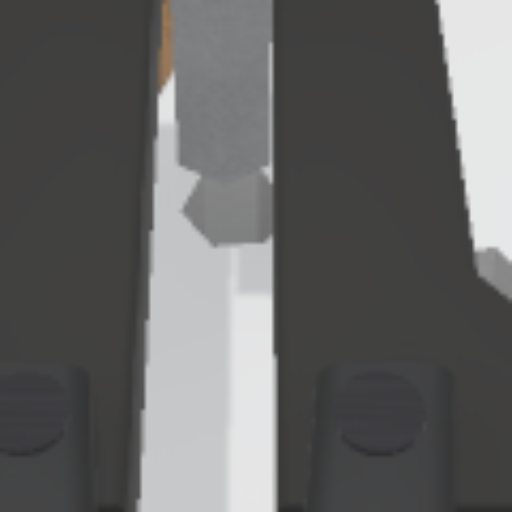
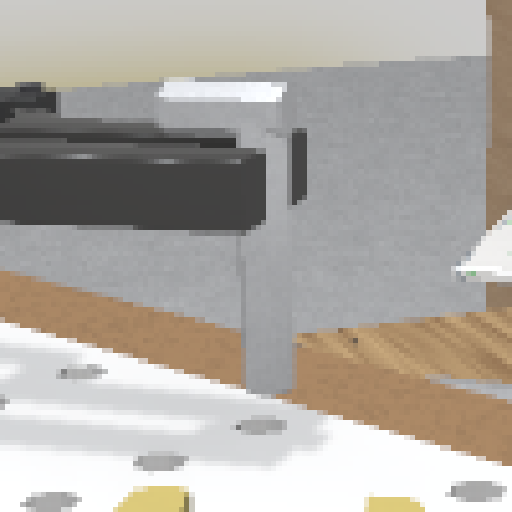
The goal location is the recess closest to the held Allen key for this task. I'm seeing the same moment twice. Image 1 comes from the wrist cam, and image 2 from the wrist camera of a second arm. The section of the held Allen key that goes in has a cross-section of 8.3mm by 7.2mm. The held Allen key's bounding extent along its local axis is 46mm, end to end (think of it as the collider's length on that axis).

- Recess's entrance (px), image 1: (235, 206)
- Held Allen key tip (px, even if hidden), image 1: (225, 147)
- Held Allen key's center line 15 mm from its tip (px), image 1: (222, 14)
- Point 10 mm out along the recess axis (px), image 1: (234, 122)
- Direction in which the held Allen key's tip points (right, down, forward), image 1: [0.00, 0.75, 0.66]
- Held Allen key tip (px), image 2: (269, 389)
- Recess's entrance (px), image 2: (260, 425)
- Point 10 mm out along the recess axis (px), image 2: (258, 361)
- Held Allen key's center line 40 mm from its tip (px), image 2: (260, 123)
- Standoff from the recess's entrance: 5.6 mm
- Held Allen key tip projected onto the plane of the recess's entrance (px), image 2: (270, 425)
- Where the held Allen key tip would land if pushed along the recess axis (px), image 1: (225, 193)

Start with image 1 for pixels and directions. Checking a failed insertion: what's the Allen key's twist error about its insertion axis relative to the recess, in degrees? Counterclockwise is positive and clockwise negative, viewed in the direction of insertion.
23°

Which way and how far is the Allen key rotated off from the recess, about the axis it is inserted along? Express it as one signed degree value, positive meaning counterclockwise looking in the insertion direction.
+23°

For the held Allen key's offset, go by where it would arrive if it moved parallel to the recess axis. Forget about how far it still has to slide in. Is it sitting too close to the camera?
No

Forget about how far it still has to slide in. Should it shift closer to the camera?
Yes
